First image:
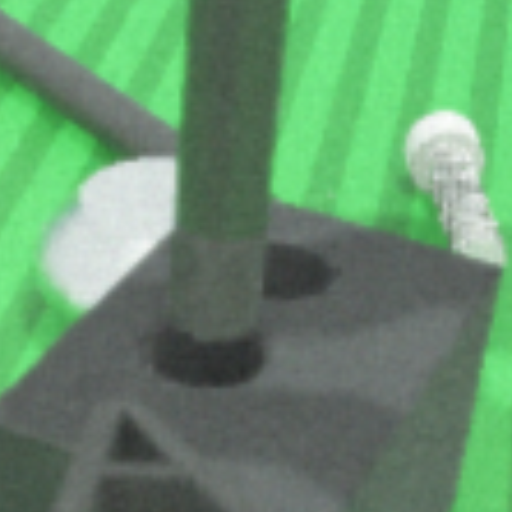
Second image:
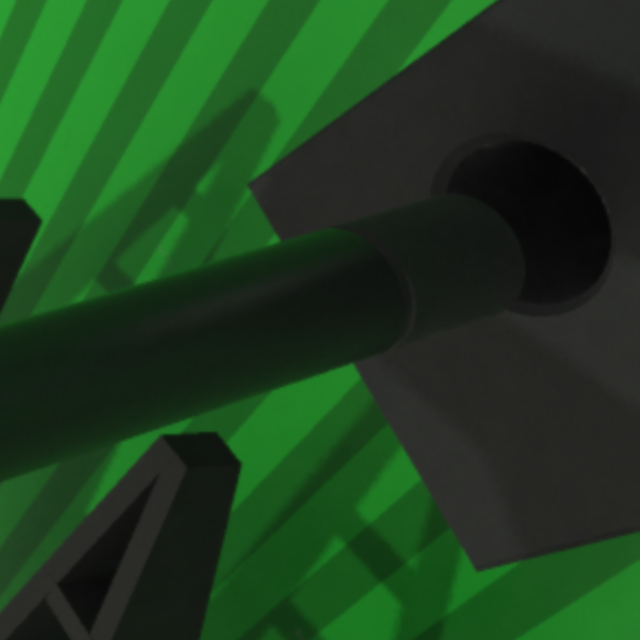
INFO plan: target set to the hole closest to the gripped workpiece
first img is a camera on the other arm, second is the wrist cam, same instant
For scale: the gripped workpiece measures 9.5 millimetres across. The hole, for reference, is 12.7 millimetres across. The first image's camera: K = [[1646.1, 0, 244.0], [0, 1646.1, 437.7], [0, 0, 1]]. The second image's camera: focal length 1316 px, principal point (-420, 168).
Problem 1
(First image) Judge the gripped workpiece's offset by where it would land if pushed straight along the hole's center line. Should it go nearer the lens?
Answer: No
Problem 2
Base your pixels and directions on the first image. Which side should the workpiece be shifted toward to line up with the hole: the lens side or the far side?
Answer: the far side
